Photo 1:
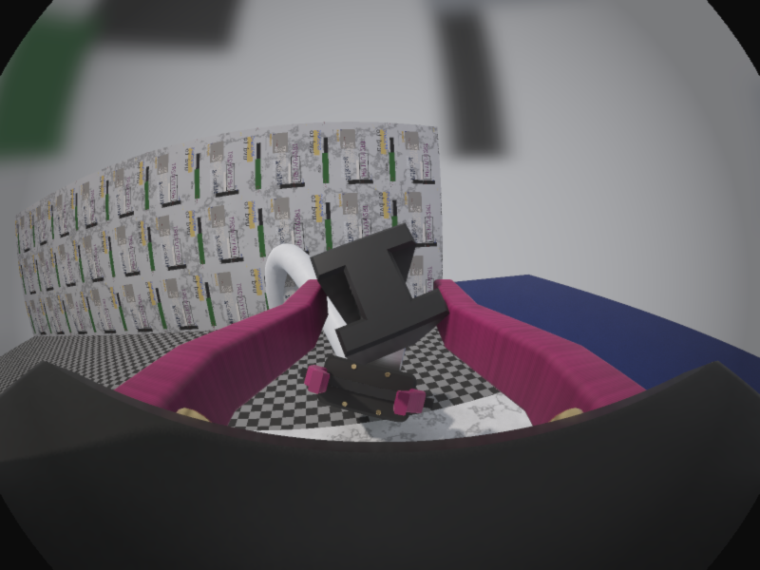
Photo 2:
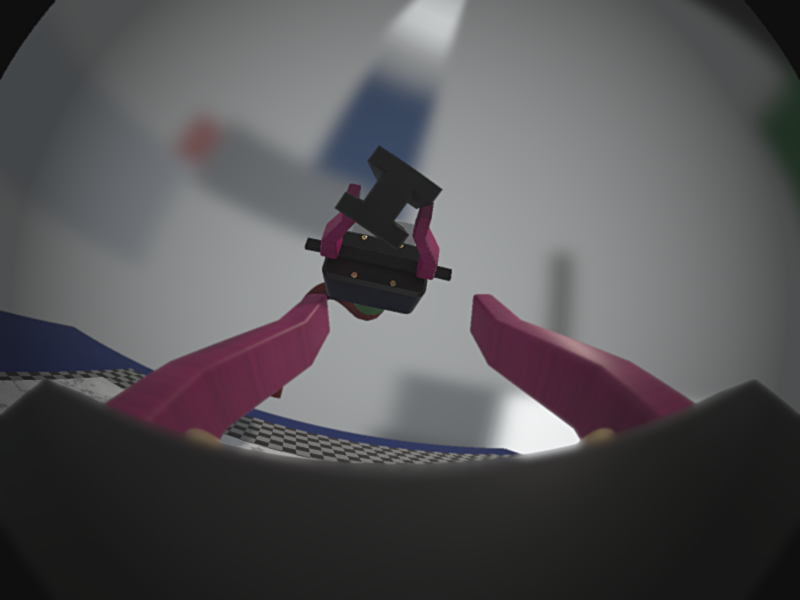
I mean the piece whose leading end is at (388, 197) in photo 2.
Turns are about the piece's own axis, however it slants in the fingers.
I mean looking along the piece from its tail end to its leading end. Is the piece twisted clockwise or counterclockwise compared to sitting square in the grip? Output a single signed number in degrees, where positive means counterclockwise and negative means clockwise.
+22

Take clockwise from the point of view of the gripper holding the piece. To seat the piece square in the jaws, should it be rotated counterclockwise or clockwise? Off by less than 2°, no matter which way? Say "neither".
Clockwise

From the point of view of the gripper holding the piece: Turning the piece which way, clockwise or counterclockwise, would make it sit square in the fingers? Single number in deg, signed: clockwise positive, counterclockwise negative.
+22

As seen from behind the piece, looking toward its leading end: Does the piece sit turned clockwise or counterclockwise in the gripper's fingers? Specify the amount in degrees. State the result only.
22° counterclockwise
